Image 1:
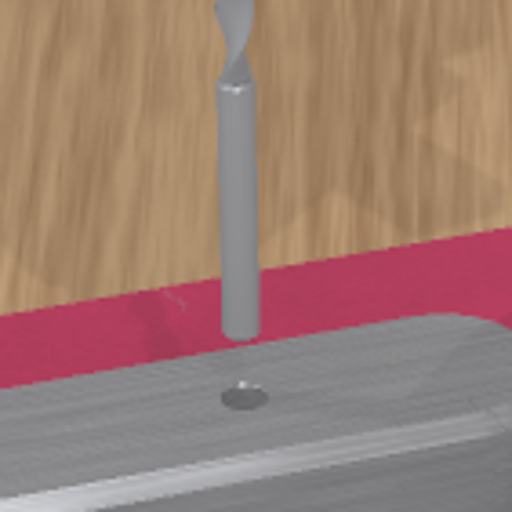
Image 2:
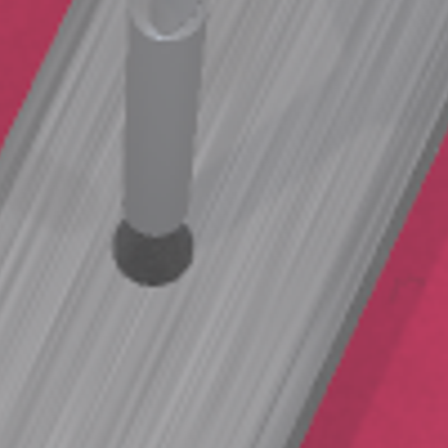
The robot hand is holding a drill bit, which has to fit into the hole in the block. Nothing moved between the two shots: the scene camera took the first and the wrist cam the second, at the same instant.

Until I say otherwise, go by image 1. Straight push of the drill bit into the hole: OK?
Yes. It's lined up and straight, so guide it straight in.
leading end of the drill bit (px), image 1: (241, 333)
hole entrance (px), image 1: (244, 397)
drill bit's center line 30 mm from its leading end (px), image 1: (235, 54)
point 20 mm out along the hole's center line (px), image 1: (241, 216)
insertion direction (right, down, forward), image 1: [-0.04, 0.78, 0.63]
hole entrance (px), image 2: (153, 246)
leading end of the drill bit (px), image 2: (155, 205)
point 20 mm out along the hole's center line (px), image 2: (160, 111)
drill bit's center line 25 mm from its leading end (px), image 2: (167, 21)
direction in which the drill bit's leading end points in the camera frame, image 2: [0.01, 0.08, 1.00]
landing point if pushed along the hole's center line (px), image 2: (152, 250)
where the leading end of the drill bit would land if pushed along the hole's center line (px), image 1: (242, 398)
